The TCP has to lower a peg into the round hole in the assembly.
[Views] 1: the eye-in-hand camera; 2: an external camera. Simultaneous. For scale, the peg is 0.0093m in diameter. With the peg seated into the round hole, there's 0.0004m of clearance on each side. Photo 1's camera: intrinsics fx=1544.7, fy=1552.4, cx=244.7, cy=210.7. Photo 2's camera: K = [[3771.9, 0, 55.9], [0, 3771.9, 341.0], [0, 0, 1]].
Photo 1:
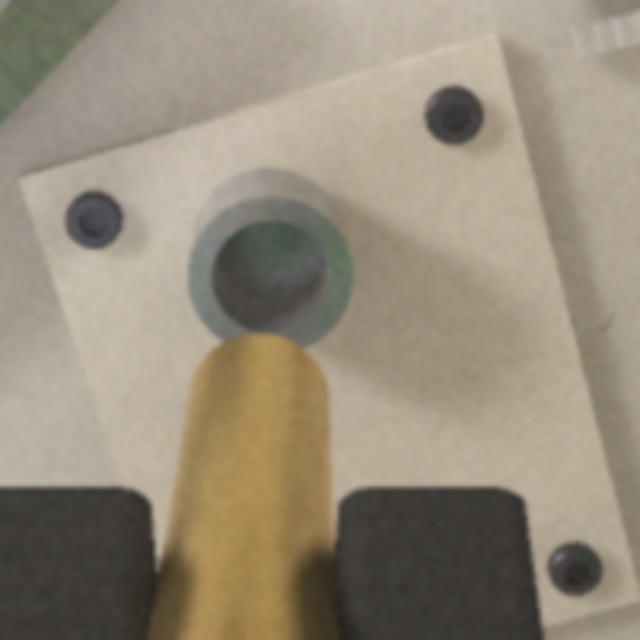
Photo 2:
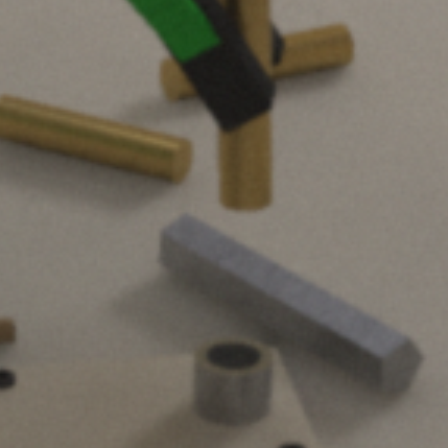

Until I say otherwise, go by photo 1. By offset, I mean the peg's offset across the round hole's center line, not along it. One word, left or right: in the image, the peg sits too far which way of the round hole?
left
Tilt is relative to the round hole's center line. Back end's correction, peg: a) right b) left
a
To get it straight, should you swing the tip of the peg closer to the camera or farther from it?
farther
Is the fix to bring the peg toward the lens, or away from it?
Away from the lens, 1.1 mm.
